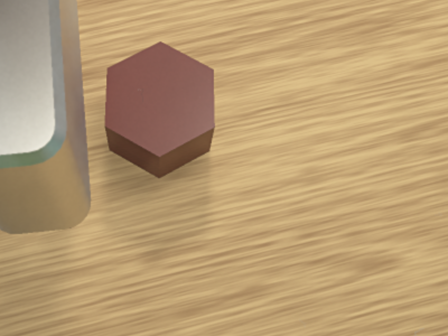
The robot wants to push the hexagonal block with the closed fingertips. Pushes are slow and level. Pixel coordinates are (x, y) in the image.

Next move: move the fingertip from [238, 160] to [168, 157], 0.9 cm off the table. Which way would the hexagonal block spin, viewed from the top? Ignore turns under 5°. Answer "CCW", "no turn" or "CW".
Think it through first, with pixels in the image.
In the image, it goes mostly left.
The center of mass is at [159, 110]. Projected to the push's height, it's at [159, 116].
The push's line passes below the center of mass.
Pushing left, below the center of mass, turns it clockwise.
Answer: CW
